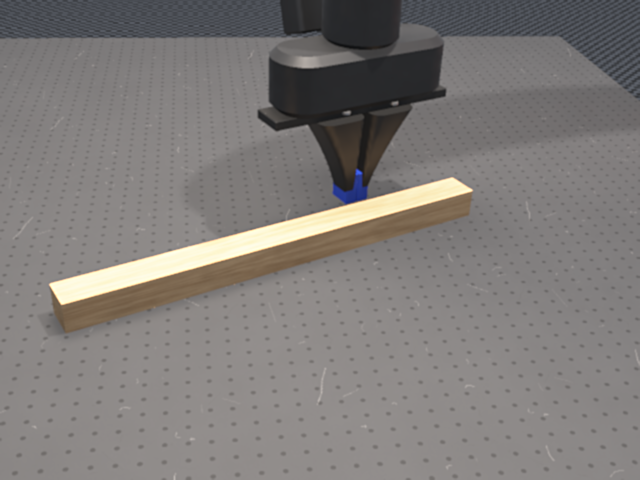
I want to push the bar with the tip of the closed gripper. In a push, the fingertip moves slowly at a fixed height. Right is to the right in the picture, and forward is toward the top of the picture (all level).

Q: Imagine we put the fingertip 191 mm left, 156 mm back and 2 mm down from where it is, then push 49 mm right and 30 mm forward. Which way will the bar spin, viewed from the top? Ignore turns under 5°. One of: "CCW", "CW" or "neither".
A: neither
